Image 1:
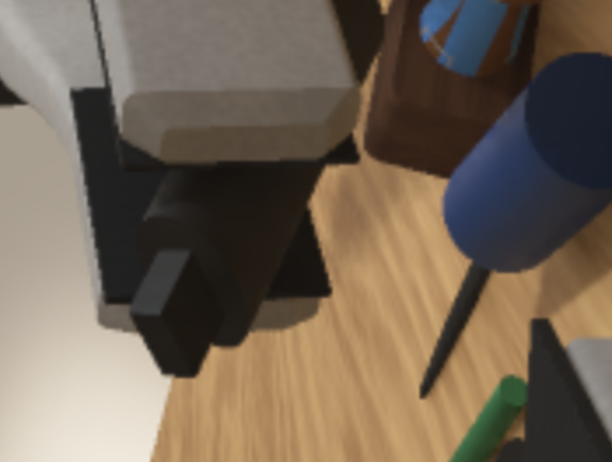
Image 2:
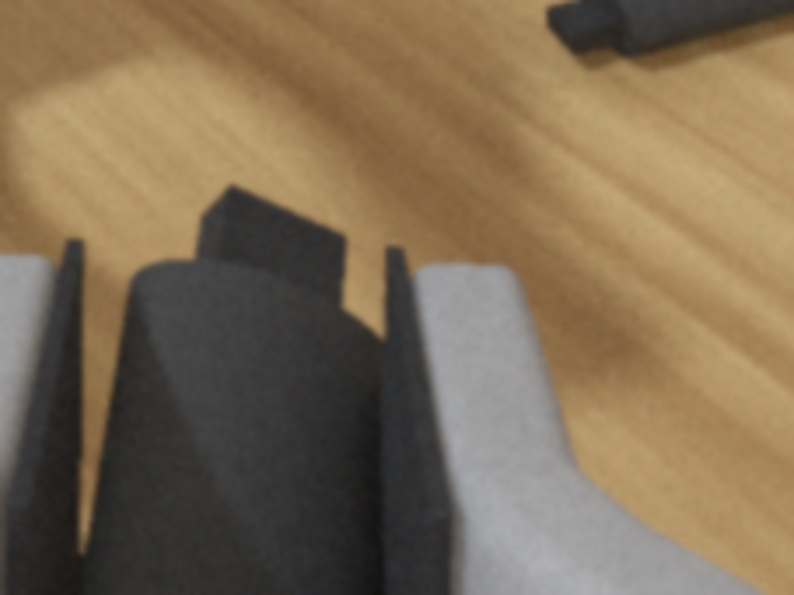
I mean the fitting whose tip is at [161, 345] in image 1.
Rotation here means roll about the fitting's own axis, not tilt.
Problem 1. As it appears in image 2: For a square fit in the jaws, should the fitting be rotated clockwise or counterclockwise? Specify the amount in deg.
29° counterclockwise
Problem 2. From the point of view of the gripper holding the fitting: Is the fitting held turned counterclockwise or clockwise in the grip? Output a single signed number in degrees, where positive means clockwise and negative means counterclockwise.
+29
